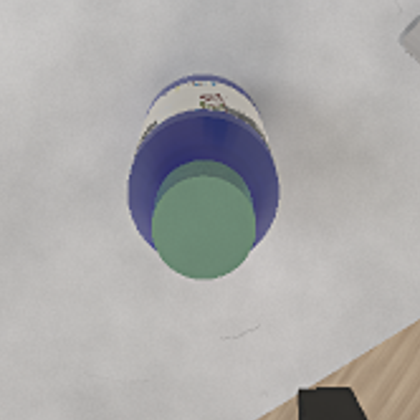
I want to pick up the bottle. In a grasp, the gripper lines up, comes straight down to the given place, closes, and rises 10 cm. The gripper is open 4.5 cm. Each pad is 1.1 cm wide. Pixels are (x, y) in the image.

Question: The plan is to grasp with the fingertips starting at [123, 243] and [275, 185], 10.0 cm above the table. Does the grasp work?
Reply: Yes
